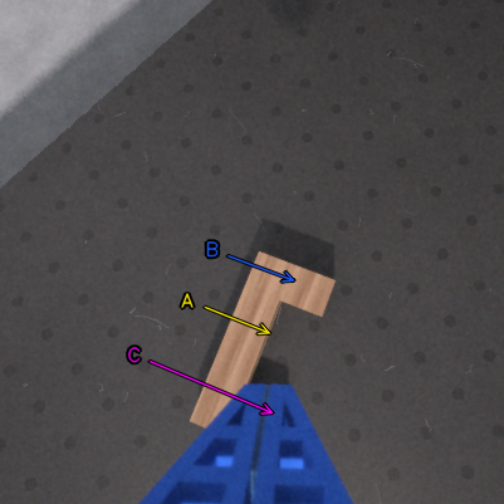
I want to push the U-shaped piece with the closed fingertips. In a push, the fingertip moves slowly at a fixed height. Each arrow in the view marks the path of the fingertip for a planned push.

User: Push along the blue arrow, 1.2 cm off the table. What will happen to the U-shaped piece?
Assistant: It slides, and turns clockwise by about 25° (seen from above).
